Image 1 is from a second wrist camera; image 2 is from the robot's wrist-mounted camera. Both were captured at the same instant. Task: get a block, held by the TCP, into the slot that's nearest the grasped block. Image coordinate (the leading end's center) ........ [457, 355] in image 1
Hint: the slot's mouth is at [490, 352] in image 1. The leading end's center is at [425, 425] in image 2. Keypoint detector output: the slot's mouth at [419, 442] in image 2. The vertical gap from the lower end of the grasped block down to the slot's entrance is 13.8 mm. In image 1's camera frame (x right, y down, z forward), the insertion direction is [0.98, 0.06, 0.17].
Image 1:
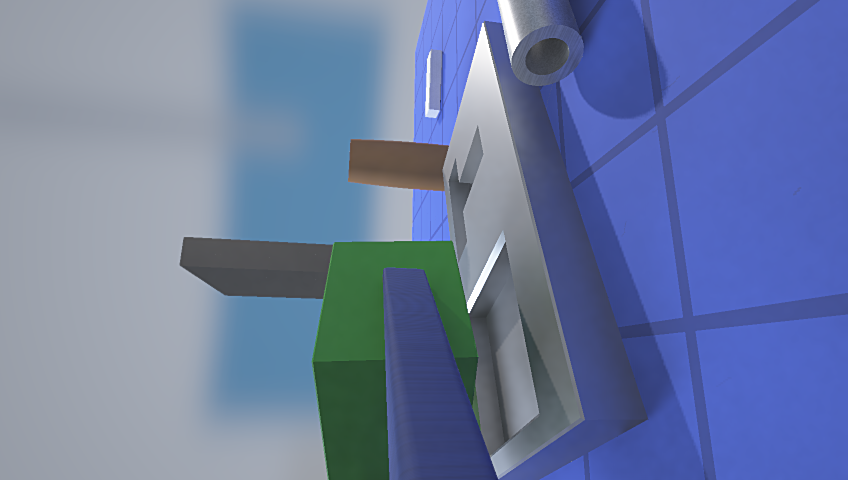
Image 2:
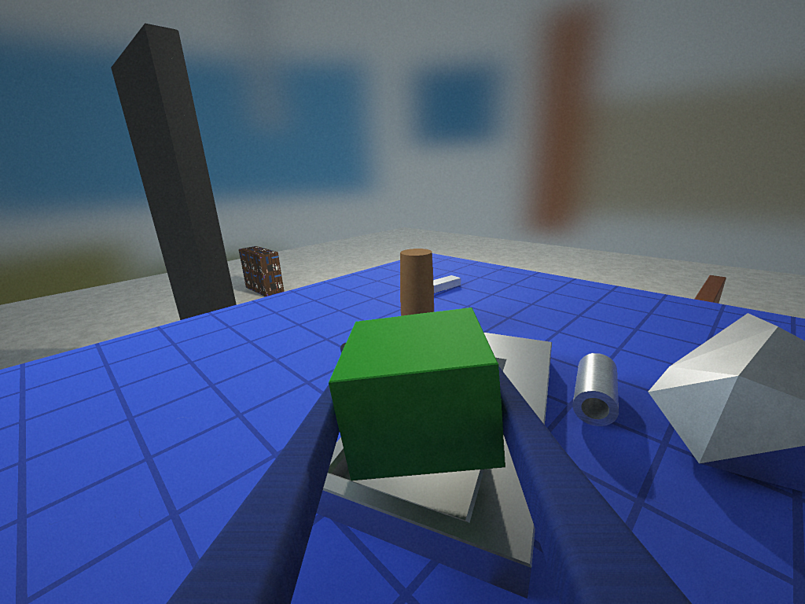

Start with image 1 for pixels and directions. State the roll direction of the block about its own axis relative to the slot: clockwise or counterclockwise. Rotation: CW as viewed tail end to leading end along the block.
Counterclockwise
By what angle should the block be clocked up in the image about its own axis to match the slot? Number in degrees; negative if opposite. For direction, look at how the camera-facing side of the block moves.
-22
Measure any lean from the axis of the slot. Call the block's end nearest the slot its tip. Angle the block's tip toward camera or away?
away
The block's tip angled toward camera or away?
toward
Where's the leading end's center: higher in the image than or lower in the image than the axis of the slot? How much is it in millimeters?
1 mm lower
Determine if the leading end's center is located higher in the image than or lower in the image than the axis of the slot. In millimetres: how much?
1 mm lower
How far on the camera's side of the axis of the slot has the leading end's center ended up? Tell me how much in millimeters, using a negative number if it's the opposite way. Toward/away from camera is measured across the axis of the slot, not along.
6
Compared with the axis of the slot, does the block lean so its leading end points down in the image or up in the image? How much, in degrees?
2 degrees up
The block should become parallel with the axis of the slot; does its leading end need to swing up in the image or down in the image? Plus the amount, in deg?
2 degrees down
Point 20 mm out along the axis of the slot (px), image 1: [437, 351]
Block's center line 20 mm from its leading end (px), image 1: [400, 357]
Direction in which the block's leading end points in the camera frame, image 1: [1.00, -0.01, 0.07]
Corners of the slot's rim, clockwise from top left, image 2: [389, 394], [494, 418], [465, 516], [330, 470]
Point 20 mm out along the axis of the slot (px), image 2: [418, 407]
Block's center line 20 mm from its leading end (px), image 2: [419, 387]
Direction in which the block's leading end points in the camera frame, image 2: [0.14, 0.94, 0.30]
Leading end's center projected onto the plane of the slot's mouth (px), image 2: [425, 449]
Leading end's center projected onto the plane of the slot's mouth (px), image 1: [495, 356]
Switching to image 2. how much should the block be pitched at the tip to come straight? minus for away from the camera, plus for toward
-3°
